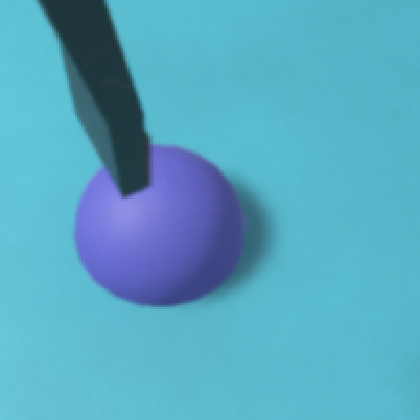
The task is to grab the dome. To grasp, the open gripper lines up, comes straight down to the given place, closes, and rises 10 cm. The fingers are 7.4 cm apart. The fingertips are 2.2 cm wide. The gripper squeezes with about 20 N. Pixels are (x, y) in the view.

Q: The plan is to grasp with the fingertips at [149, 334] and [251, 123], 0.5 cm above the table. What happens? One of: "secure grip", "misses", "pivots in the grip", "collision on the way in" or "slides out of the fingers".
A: secure grip
